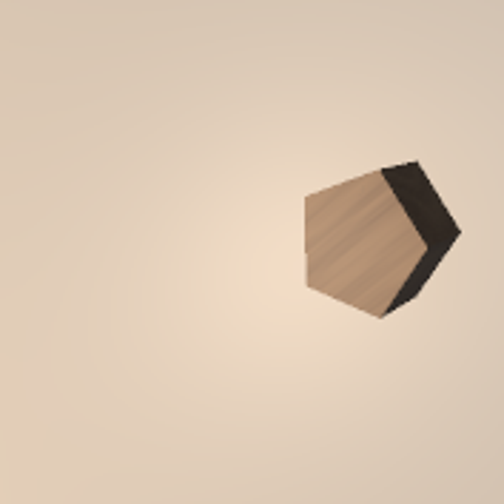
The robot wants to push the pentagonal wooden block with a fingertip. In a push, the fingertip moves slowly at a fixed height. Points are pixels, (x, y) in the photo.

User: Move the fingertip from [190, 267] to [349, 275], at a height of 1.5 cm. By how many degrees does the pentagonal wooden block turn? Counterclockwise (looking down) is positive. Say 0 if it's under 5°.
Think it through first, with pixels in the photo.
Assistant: In the photo, it goes mostly right.
The center of mass is at [377, 236]. Projected to the push's height, it's at [369, 239].
The push's line passes below the center of mass.
Pushing right, below the center of mass, turns it counterclockwise.
Answer: 29
